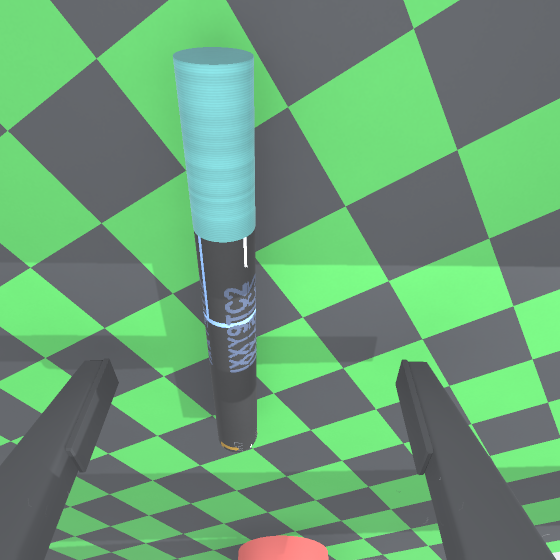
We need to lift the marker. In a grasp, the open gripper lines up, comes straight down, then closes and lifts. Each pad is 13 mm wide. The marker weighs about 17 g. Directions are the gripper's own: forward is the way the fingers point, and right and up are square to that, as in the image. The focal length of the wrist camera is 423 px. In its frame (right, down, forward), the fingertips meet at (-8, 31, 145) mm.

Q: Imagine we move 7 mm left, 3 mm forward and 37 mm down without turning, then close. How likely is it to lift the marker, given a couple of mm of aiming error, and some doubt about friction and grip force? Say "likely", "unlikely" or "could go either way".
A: likely

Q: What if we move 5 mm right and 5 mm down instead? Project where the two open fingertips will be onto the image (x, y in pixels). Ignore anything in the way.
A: (131, 380) and (410, 381)

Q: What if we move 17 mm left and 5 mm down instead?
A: (71, 378) and (347, 380)

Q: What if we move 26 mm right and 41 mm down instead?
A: (205, 436) and (446, 437)
